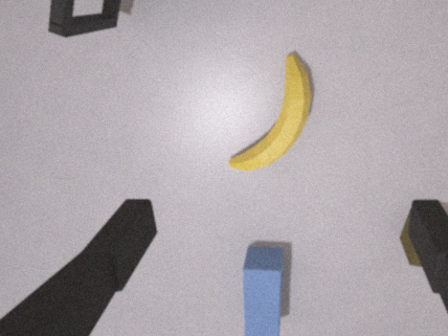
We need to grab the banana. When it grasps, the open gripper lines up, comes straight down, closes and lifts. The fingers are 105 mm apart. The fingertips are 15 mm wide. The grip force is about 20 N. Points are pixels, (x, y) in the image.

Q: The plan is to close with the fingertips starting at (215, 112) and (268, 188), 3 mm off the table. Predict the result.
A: It's held firmly, and lifts cleanly.
